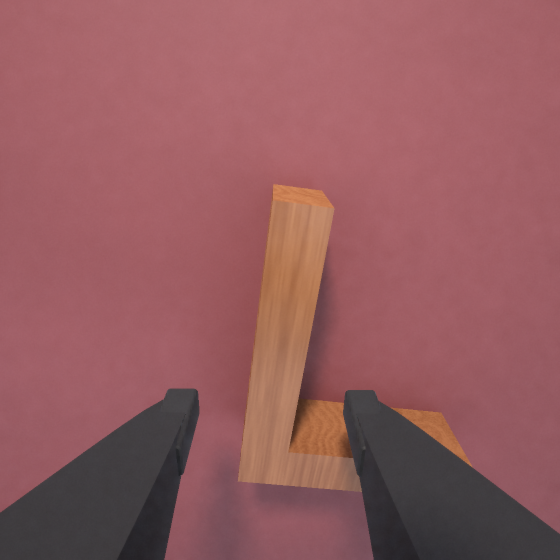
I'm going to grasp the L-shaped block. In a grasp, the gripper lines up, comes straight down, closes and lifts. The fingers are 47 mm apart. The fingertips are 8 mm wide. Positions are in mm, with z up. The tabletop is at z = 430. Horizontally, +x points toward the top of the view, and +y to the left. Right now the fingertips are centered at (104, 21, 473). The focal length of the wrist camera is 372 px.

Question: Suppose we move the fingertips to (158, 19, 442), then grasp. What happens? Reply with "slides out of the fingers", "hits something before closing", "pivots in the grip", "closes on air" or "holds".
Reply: holds

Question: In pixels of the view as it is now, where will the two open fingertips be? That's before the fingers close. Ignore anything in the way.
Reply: (209, 217) and (345, 219)

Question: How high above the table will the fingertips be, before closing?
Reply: 12 mm
